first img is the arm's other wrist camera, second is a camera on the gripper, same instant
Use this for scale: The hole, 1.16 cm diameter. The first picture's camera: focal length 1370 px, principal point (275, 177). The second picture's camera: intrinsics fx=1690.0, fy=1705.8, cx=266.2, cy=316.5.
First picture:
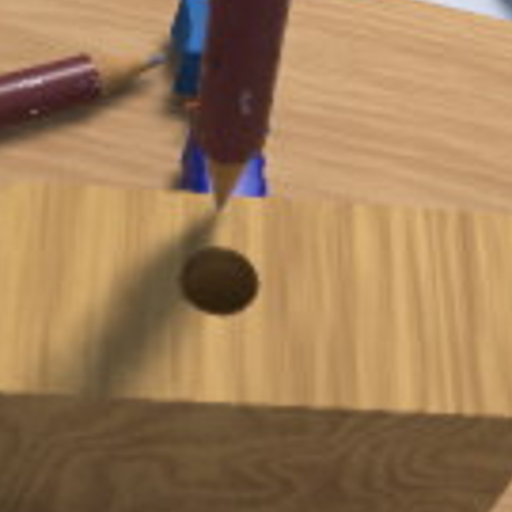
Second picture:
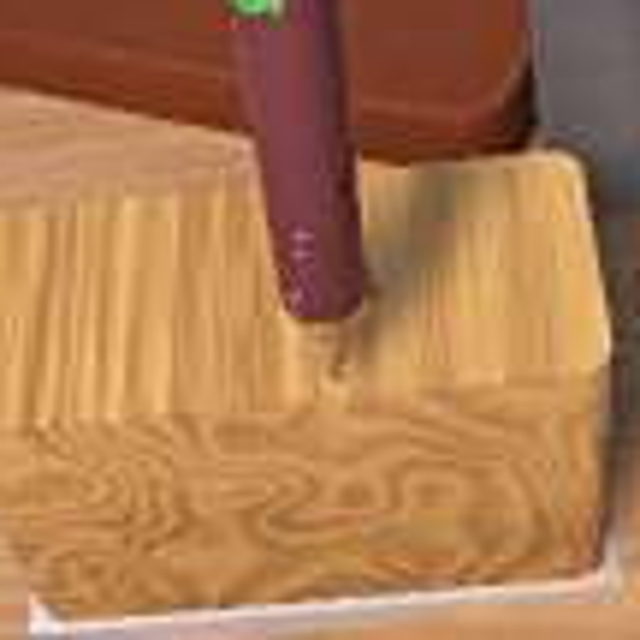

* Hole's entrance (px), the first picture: (219, 280)
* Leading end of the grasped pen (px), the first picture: (219, 207)
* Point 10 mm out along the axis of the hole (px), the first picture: (227, 243)
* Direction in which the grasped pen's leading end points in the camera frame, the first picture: [-0.11, 0.57, 0.81]
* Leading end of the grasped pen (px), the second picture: (335, 379)
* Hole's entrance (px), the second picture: (331, 294)
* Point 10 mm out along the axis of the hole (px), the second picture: (322, 244)
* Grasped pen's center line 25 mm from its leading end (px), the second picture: (317, 246)
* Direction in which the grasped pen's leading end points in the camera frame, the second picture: [0.11, 0.60, 0.79]
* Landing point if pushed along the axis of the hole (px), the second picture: (336, 380)
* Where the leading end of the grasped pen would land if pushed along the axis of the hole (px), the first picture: (219, 207)

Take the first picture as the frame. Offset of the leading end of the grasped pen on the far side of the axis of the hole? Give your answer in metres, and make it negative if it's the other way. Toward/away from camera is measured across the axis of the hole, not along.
+0.0127

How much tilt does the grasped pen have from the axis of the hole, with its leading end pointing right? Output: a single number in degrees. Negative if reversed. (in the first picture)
+2

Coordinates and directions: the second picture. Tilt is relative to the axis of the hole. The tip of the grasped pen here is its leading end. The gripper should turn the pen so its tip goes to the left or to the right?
So the tip goes to the right.

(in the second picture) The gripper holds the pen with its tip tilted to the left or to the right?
The tip is tilted to the left.
